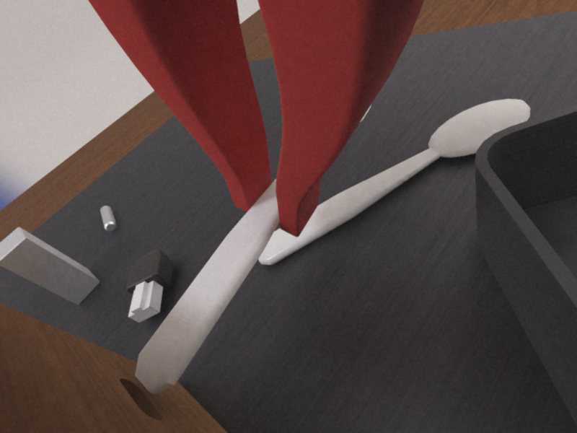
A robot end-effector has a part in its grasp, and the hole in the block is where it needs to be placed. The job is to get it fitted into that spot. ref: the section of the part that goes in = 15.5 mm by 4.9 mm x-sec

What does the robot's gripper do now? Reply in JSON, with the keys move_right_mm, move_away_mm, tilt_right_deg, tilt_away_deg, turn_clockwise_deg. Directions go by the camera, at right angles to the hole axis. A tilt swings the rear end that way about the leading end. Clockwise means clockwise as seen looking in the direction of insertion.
{"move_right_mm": 0.9, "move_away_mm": -3.2, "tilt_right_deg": 1, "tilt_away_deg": 0, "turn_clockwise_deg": 2}
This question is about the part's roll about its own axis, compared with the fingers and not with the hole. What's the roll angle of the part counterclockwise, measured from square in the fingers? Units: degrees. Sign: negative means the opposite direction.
-26
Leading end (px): (145, 384)
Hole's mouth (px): (140, 397)
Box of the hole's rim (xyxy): [120, 378, 162, 420]
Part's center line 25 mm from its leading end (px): (206, 297)
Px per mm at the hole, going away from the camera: 1.3
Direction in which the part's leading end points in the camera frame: [-0.50, 0.76, -0.40]
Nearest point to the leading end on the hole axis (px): (146, 389)
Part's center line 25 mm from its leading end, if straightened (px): (207, 298)
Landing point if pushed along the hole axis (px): (139, 392)
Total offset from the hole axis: 3.3 mm
